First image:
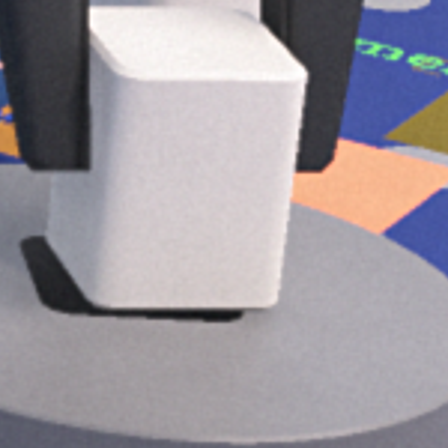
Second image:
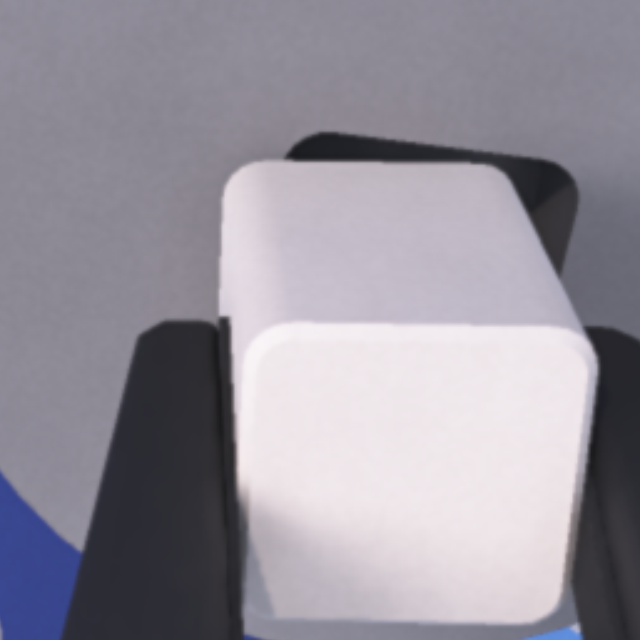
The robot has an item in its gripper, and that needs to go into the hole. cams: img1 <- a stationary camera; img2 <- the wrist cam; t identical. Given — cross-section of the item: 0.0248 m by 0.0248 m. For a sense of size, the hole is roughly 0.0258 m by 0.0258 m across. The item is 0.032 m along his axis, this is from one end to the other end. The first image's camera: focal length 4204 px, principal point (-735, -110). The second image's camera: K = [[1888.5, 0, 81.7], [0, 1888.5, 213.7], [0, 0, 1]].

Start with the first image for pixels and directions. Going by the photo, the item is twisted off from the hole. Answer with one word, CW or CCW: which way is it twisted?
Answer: CCW
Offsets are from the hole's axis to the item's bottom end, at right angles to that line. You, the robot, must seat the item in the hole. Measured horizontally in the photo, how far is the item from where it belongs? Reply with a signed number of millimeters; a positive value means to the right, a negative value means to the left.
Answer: +3.6 mm
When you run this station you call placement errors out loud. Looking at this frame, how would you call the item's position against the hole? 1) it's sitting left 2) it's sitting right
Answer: 2
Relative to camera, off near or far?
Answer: Far
